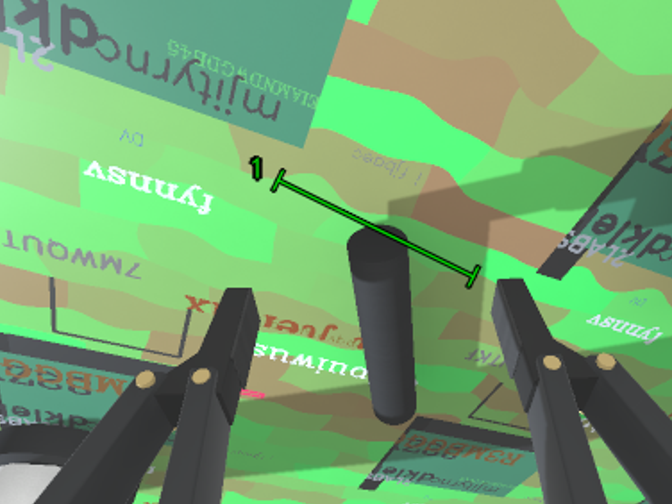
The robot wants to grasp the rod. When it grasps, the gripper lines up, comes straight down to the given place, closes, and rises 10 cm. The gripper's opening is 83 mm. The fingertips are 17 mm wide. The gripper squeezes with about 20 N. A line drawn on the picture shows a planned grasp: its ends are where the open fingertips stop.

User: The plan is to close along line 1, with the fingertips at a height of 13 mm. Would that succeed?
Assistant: No
